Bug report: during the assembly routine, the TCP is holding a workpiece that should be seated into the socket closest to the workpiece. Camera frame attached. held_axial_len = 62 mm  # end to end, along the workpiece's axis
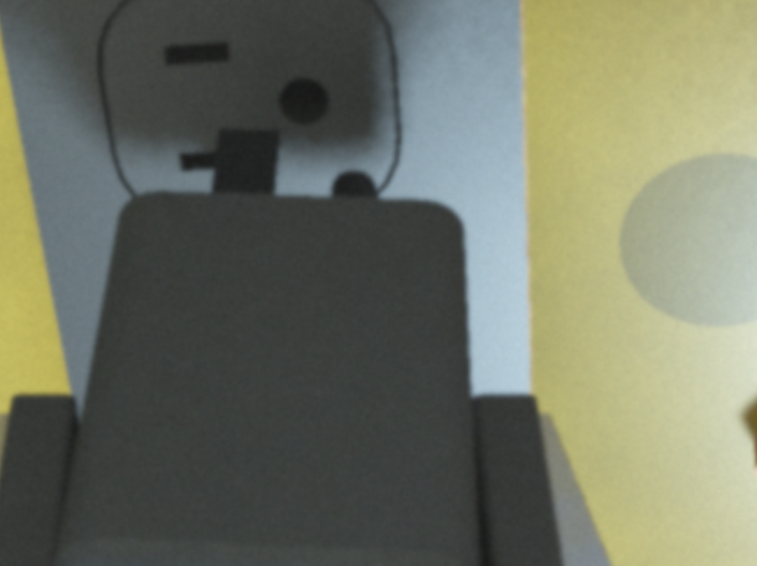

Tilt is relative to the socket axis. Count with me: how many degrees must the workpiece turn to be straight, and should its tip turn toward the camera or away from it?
11.5 degrees, away from the camera.

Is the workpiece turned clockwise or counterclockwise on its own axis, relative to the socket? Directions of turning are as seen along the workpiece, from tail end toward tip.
clockwise

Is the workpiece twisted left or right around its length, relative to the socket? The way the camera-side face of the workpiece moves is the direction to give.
right

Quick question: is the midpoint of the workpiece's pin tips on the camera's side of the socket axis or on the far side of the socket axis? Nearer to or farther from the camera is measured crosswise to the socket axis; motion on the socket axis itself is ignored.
far side

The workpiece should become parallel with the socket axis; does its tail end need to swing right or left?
left

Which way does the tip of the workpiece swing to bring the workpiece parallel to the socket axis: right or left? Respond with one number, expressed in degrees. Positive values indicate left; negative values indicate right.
-2.1

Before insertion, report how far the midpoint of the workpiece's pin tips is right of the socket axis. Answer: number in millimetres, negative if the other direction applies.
6.3

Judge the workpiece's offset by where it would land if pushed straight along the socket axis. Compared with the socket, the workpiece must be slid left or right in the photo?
Left
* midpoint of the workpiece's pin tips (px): (298,183)
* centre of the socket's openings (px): (250,105)
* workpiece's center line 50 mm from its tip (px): (273,548)
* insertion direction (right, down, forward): [0.06, -0.54, 0.84]
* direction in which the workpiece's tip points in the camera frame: [0.05, -0.70, 0.72]
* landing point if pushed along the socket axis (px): (302,147)
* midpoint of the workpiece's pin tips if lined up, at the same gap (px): (244,139)
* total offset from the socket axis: 7.5 mm
